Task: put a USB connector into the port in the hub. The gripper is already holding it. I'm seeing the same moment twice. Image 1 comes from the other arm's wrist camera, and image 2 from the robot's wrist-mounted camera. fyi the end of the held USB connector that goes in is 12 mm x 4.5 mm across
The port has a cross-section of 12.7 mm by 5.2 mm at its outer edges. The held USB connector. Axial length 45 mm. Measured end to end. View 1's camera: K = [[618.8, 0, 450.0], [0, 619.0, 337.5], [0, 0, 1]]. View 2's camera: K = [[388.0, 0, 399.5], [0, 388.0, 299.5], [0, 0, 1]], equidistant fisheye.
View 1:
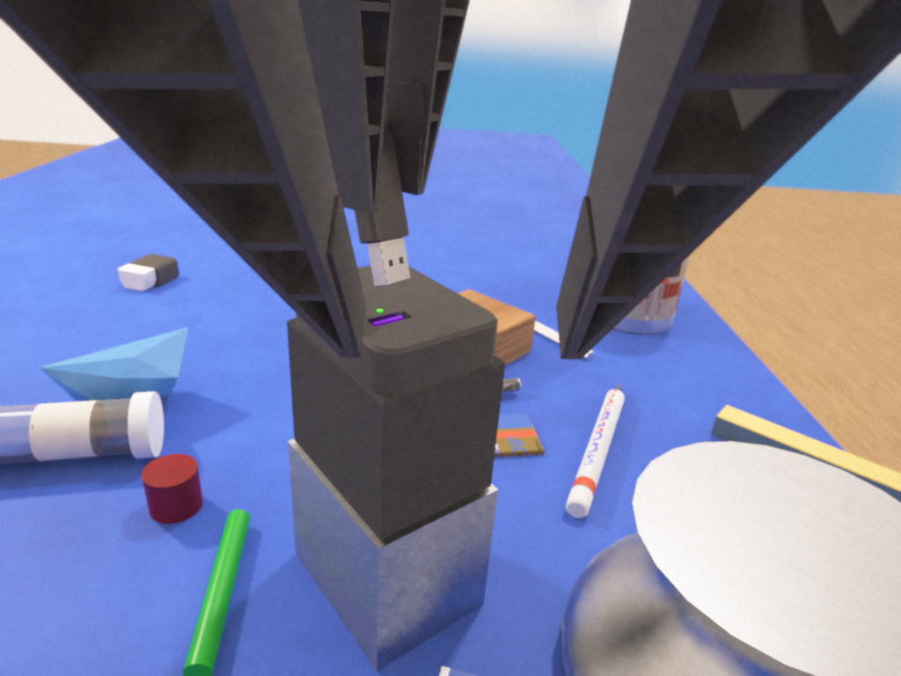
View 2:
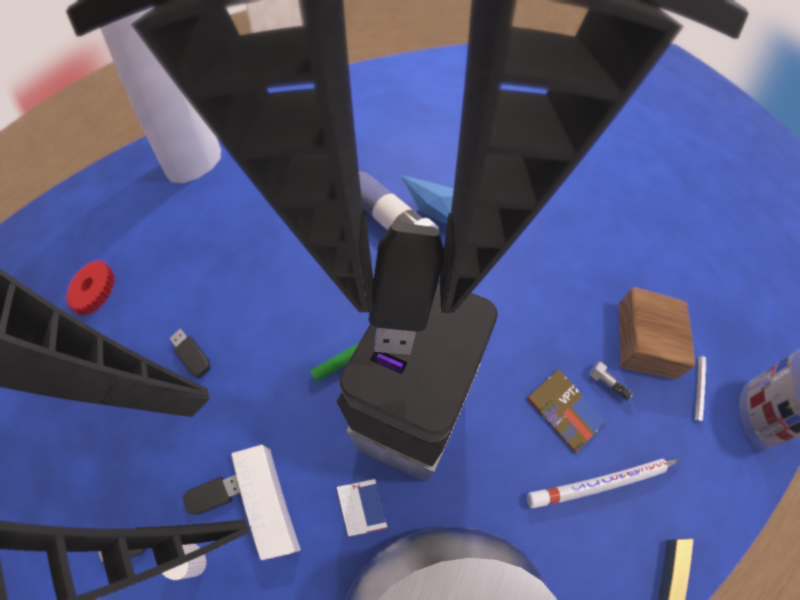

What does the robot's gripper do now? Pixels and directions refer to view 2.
Tilt the USB connector's tail end 9 degrees left and 18 degrees to the near side, pivoting on its tip. Twist it 24 degrees clockwise, as seen from its tail end. Move the USB connector 1.5 mm left. Then guide it straight in.
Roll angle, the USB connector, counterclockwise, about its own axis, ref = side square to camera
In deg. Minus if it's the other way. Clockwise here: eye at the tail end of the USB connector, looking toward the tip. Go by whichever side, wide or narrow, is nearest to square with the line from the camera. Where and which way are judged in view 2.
8
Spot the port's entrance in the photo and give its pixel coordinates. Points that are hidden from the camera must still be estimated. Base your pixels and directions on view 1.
(389, 318)
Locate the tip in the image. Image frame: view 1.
(393, 282)
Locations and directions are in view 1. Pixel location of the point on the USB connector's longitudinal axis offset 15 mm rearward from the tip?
(383, 229)
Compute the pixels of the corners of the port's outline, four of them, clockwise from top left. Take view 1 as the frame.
(365, 319), (403, 310), (413, 317), (375, 326)
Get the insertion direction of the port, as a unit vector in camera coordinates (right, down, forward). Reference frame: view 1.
[-0.06, 0.89, 0.45]
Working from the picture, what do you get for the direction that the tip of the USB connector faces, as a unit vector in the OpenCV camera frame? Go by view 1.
[0.15, 0.97, 0.19]
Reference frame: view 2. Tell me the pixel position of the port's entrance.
(388, 361)
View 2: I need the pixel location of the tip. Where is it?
(392, 348)
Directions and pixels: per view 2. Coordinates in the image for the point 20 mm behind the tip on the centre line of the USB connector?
(401, 302)
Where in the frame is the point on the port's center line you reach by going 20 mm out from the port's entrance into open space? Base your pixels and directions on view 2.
(387, 336)
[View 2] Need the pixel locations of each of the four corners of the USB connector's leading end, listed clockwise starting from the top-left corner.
(374, 342), (410, 345), (410, 355), (373, 352)
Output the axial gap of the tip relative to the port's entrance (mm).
10.6
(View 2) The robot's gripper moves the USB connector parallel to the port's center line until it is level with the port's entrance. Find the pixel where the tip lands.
(392, 361)
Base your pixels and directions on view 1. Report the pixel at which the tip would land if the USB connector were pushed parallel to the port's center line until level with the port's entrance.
(392, 316)
